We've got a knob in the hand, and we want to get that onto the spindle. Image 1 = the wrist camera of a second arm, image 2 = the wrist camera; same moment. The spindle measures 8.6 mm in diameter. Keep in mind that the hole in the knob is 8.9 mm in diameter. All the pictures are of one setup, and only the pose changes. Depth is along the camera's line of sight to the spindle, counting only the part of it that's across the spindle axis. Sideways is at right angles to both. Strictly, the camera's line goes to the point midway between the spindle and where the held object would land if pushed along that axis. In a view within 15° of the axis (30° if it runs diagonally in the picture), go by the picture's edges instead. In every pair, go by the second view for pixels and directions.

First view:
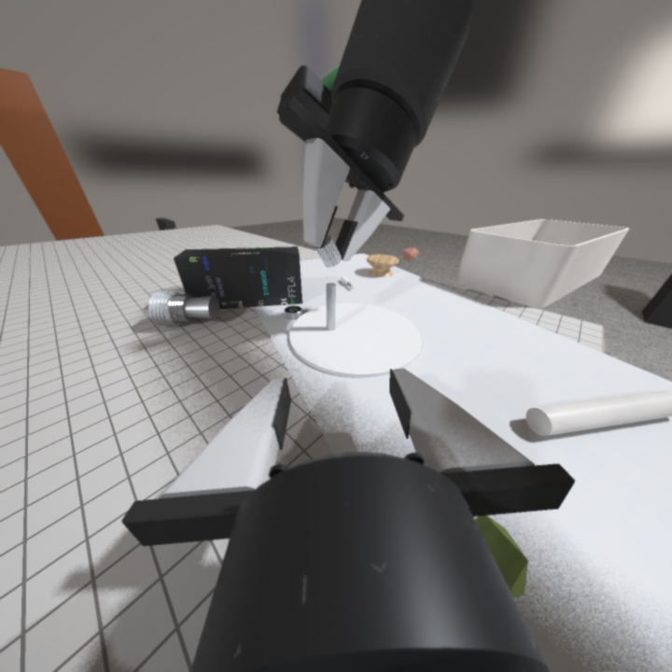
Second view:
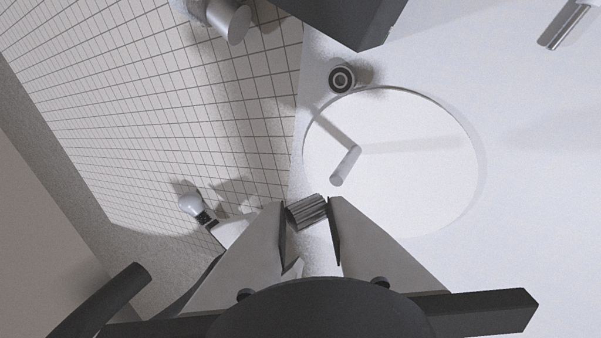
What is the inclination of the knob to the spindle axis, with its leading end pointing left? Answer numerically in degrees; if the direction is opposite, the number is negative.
-27
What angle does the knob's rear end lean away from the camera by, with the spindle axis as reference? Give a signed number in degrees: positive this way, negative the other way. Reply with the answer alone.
17
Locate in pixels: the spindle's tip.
[335, 180]
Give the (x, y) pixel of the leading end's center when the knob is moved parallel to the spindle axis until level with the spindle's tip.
[334, 185]

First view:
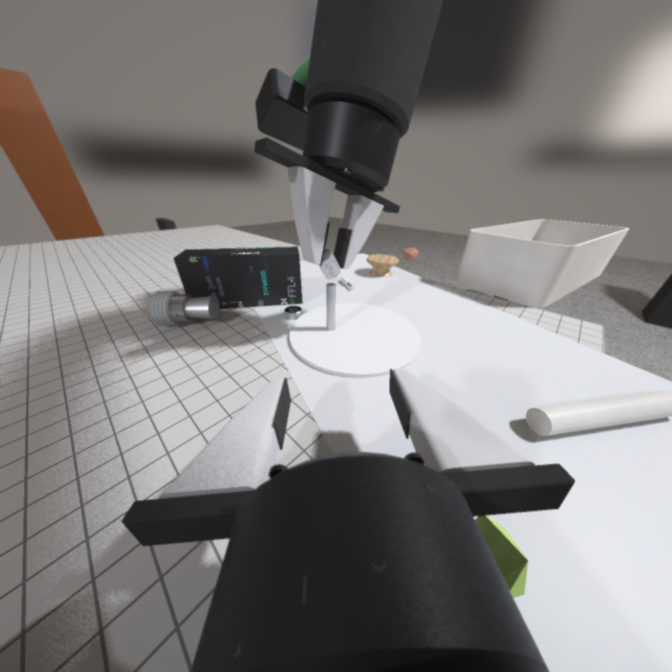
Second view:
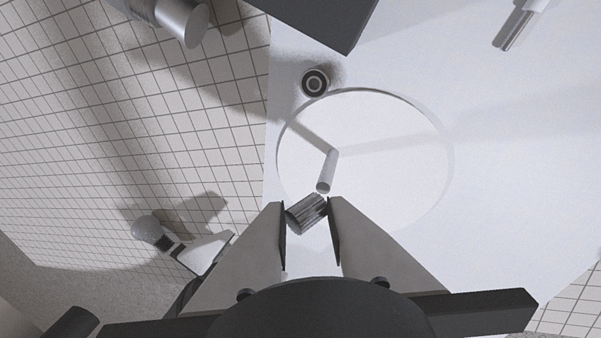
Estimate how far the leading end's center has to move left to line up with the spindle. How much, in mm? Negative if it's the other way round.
1
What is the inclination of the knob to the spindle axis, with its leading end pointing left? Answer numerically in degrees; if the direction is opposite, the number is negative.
-32
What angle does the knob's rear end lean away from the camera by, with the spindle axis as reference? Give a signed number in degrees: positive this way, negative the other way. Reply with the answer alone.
14
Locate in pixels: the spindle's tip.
[322, 188]
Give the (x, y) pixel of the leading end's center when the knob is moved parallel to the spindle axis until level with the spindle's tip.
[323, 191]

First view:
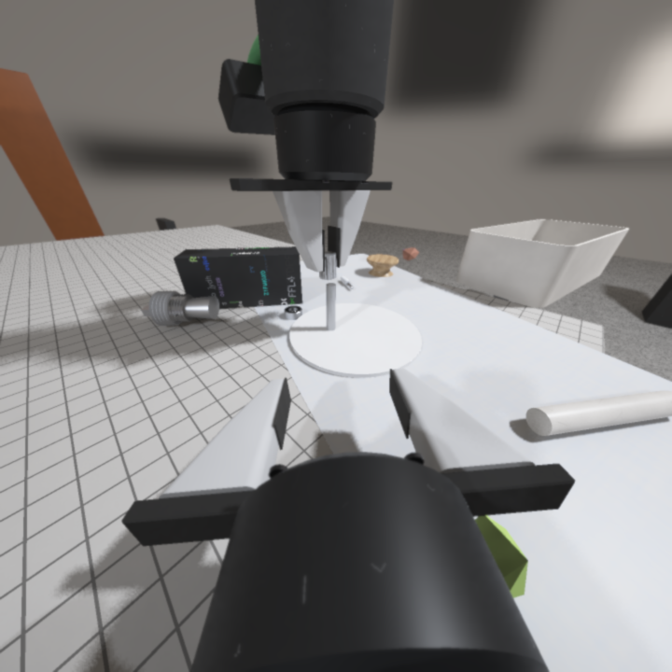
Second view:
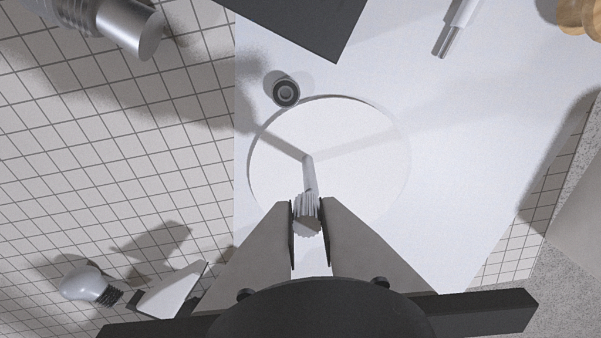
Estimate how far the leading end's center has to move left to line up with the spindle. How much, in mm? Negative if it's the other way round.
-3
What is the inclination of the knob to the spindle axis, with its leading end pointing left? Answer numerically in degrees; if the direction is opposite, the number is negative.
-4
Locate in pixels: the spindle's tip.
[311, 194]
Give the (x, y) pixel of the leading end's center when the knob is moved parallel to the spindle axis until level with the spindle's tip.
[306, 194]
